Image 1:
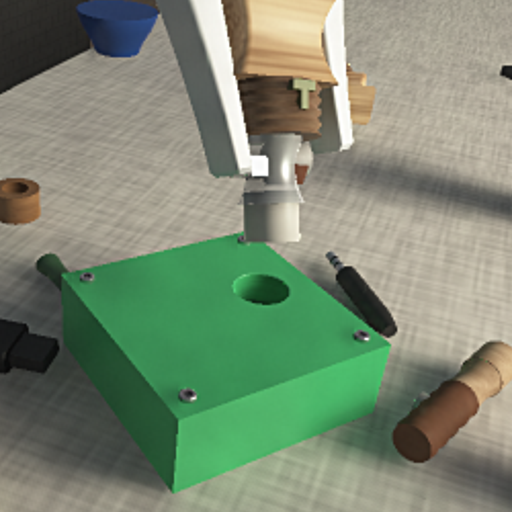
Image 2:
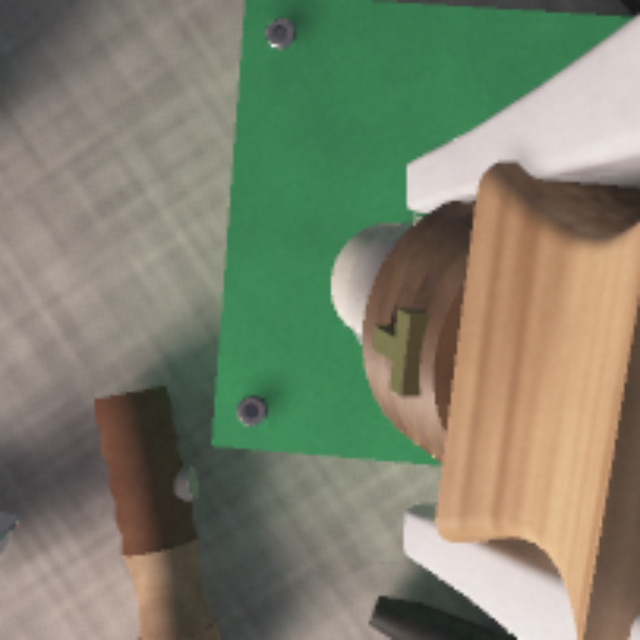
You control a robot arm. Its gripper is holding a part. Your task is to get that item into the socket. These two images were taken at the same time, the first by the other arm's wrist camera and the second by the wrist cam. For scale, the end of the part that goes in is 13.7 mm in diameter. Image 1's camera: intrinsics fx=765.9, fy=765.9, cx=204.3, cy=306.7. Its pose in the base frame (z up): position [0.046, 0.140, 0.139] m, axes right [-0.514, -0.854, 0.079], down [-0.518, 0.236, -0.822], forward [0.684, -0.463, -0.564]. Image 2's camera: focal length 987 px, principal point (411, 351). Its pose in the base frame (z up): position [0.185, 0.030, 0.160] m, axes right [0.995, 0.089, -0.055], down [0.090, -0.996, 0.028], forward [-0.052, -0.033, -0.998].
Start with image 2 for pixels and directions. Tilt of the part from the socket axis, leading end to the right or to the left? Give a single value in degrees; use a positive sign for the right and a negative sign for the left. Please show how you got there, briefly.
Leading end at (385, 280)
30 mm back along its center line: (514, 339)
If it were straight, that would be at (356, 265)
The difference has a component of 157.2 px to the right
At about 11.59 px/mm, that's 157.2 / 11.59 = 13.6 mm
Its back end leans asin(13.6 / 30) = 27° that way, so its leading end points to the left
Final answer: -27
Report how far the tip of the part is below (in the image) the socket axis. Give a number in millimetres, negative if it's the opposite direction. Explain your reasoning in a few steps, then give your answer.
Leading end at (385, 280), socket at (477, 354)
Gap along the axis ≈ 22.9 mm
Pushed straight in, it lands at (398, 288)
Its miss has a component of 66.6 px toward the top of the picture
Scale that way ≈ 7.22 px/mm
Offset = 66.6 / 7.22 = 9.2 mm
Final answer: -9.2
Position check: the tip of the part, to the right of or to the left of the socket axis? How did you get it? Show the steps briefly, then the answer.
Leading end at (385, 280), socket at (477, 354)
Gap along the axis ≈ 22.9 mm
Pushed straight in, it lands at (398, 288)
Its miss has a component of 78.8 px to the left
Scale that way ≈ 7.26 px/mm
Offset = 78.8 / 7.26 = 10.9 mm
Final answer: Left
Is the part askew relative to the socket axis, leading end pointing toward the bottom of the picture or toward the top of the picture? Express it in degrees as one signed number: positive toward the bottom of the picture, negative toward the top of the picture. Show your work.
Leading end at (385, 280)
30 mm back along its center line: (514, 339)
If it were straight, that would be at (356, 265)
The difference has a component of 73.0 px toward the bottom of the picture
At about 11.55 px/mm, that's 73.0 / 11.55 = 6.3 mm
Its back end leans asin(6.3 / 30) = 12° that way, so its leading end points toward the top of the picture
Final answer: -12
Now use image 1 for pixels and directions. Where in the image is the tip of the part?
(271, 242)
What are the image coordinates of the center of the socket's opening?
(261, 288)
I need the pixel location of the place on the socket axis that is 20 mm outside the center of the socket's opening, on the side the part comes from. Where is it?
(270, 225)
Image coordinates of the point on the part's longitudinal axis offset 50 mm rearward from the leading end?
(267, 35)
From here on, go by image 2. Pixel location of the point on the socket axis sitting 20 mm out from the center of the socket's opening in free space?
(479, 360)
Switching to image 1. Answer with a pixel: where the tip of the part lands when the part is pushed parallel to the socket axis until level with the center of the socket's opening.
(260, 317)
